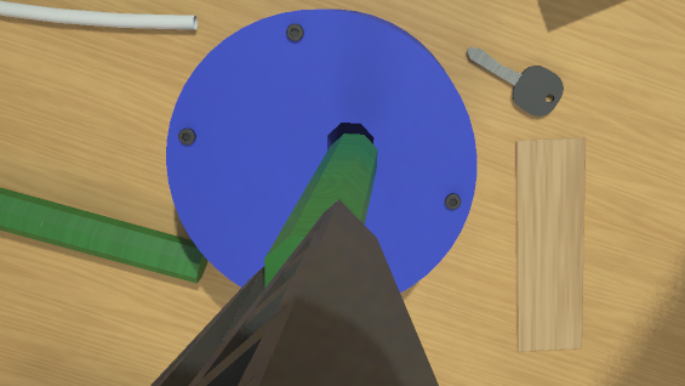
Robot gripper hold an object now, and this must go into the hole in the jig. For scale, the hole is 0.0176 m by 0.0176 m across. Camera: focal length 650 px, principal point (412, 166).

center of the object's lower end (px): (353, 157)
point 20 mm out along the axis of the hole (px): (345, 157)

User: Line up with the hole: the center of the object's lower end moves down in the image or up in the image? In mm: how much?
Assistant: 2 mm up
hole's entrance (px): (350, 145)
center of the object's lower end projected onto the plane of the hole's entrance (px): (356, 150)
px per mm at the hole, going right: 2.6

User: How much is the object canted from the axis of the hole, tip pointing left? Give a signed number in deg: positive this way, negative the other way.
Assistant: -1
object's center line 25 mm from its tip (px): (346, 174)

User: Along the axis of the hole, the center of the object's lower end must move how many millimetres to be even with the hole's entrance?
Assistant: Can't tell exactly from nearly end-on: about 3 to 29 mm. A side view would help.
